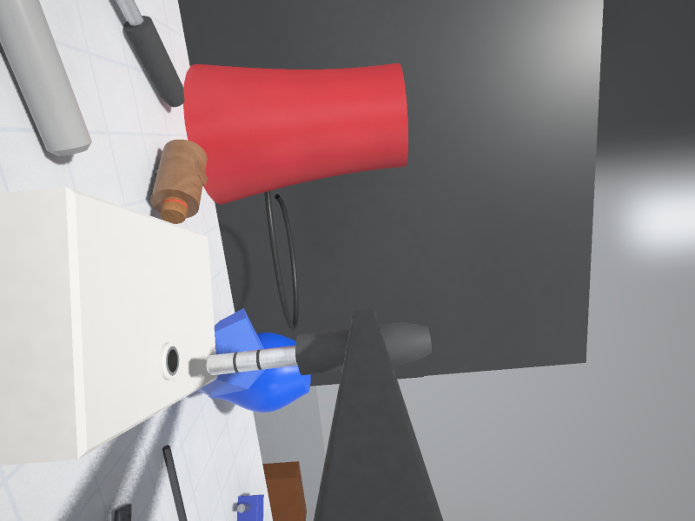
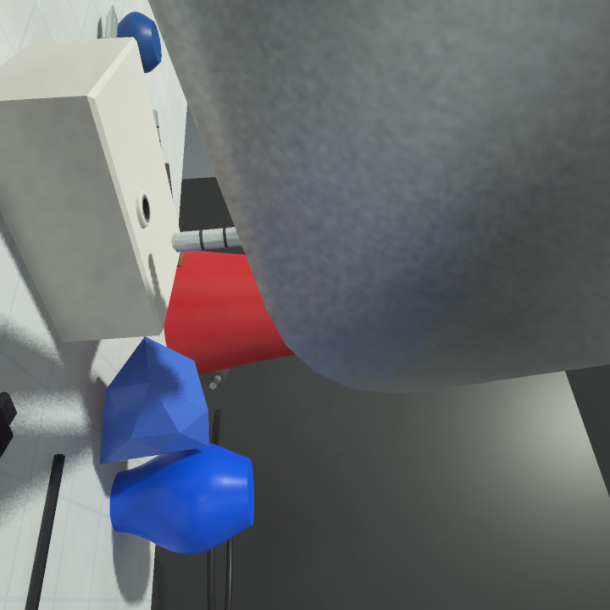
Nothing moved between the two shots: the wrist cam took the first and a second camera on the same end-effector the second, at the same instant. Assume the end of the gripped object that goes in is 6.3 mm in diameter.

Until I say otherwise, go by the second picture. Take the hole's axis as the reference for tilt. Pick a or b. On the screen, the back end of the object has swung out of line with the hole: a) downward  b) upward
b
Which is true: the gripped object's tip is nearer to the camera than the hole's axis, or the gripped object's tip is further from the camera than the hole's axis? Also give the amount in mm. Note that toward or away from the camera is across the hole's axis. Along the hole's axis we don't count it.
further, 2 mm
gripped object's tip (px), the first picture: (209, 365)
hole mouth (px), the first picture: (172, 360)
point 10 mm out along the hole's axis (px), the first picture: (205, 357)
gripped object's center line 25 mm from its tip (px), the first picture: (284, 356)
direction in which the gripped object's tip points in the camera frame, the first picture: [-0.99, 0.13, 0.06]
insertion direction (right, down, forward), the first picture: [-0.99, 0.09, 0.04]
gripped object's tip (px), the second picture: (173, 242)
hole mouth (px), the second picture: (146, 208)
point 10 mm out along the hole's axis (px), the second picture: (177, 206)
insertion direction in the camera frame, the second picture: [-1.00, 0.07, -0.02]
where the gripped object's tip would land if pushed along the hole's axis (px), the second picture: (151, 244)
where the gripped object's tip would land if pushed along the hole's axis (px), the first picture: (188, 367)
